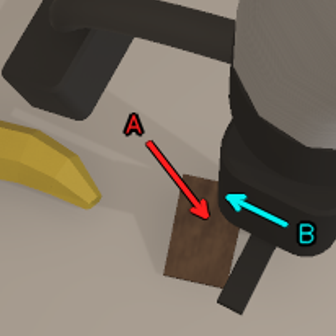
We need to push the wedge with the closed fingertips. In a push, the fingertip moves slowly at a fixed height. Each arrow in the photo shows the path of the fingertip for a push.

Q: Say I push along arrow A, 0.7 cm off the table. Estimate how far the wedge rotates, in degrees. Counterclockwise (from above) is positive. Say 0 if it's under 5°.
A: -15
